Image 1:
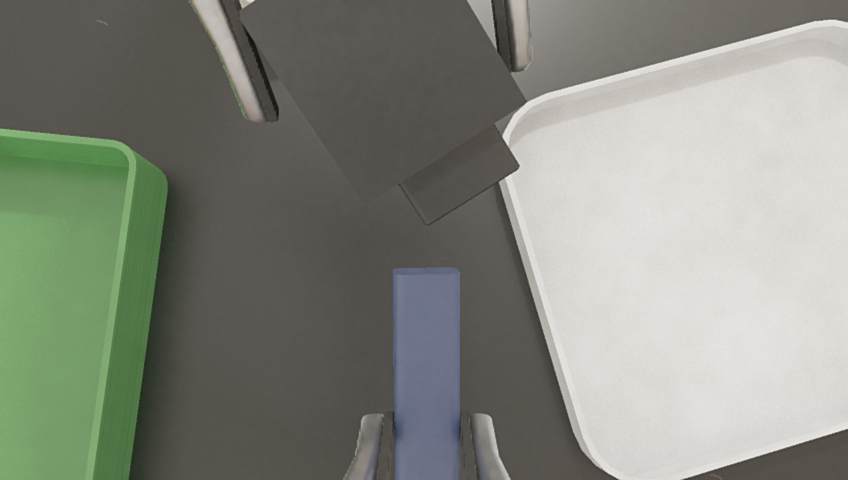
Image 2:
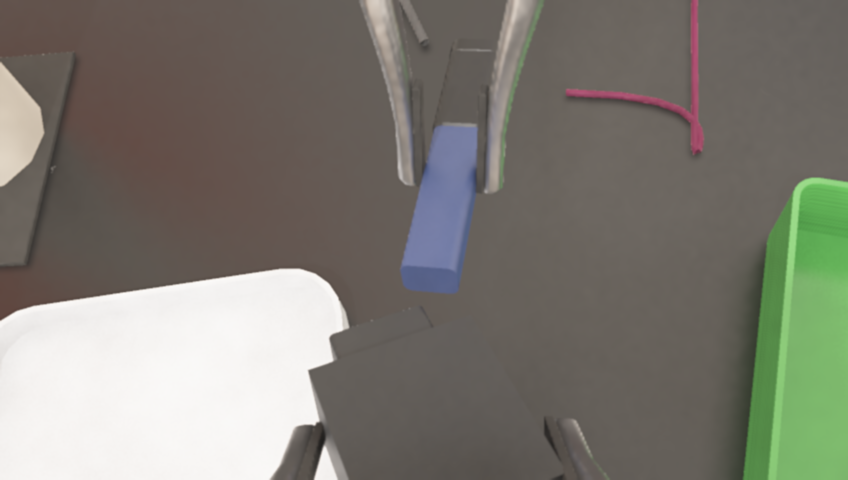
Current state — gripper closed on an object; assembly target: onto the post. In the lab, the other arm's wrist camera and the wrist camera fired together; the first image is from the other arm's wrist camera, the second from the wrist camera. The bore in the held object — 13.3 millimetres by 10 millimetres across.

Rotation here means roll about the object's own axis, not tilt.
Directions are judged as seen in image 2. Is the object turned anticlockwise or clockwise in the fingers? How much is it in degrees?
anticlockwise, 2 degrees

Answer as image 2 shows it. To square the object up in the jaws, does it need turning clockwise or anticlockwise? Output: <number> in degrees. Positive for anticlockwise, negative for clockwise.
-2
